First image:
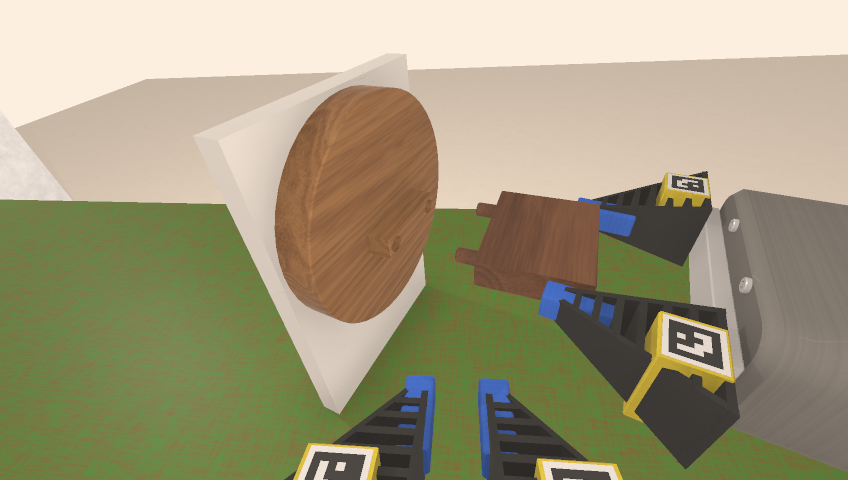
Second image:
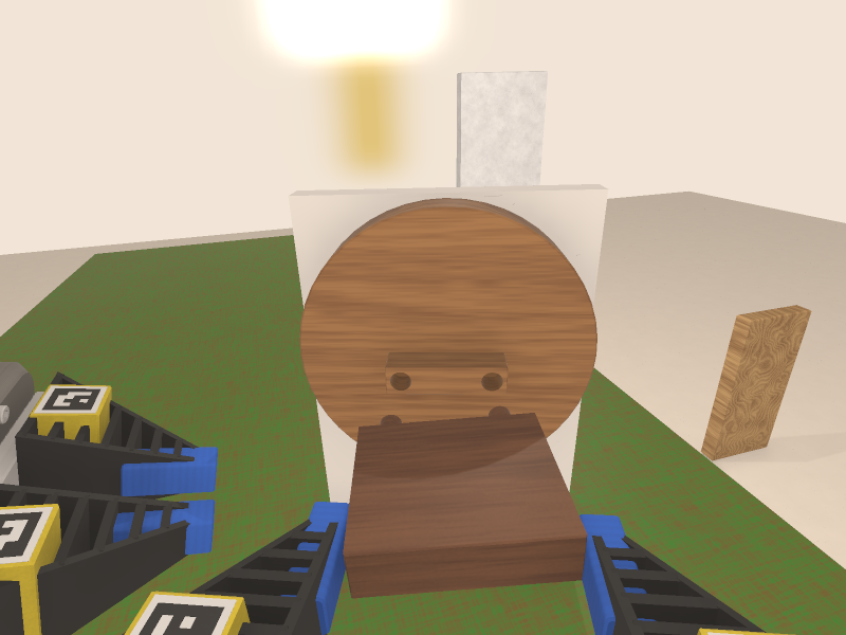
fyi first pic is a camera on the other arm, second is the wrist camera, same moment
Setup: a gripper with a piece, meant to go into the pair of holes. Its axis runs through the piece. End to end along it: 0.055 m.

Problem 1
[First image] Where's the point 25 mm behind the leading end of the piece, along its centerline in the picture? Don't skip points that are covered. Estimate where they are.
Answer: [522, 239]
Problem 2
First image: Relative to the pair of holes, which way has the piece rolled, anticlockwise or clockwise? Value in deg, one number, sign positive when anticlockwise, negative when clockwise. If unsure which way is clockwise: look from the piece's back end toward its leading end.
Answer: 2
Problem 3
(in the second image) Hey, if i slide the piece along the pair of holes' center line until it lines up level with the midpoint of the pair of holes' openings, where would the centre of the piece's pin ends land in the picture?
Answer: [445, 371]
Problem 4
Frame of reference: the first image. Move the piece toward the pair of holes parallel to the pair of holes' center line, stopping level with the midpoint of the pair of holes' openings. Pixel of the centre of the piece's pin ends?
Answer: [412, 216]
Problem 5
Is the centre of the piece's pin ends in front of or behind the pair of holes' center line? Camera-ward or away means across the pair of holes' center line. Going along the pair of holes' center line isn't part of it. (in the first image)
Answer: in front
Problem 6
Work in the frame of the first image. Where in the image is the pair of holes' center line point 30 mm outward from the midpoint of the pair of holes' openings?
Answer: [469, 237]
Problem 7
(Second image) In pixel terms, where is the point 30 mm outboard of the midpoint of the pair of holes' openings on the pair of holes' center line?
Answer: [445, 430]
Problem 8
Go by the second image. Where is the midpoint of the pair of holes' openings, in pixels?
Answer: [446, 381]
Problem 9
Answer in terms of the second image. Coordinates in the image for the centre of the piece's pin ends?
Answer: [445, 418]
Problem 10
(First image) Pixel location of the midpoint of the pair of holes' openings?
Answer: [413, 223]
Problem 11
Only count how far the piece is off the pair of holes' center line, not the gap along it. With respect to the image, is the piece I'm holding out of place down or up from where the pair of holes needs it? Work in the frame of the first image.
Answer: up
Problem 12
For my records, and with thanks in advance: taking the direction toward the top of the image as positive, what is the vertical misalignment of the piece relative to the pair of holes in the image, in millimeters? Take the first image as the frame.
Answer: +3.3 mm
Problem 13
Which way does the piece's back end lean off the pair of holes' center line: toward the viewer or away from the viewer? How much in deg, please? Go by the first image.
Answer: 4 degrees away
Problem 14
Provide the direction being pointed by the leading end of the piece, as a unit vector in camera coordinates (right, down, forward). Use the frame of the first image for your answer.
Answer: [-0.93, -0.18, 0.32]
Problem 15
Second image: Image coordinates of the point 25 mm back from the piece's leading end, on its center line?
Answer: [452, 473]
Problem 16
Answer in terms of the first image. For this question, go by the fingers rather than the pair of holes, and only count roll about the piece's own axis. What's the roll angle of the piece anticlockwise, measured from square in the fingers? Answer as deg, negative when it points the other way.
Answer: 2
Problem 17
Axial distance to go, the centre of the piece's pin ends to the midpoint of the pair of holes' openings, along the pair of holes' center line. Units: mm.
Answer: 29.5 mm
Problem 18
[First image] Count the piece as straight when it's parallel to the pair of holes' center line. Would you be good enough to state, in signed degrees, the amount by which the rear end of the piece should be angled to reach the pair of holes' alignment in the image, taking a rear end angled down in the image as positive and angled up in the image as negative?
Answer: +3°
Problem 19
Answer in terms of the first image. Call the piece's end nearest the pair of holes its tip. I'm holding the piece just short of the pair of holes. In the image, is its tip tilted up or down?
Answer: Down
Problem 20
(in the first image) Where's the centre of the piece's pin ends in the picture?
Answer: [467, 230]
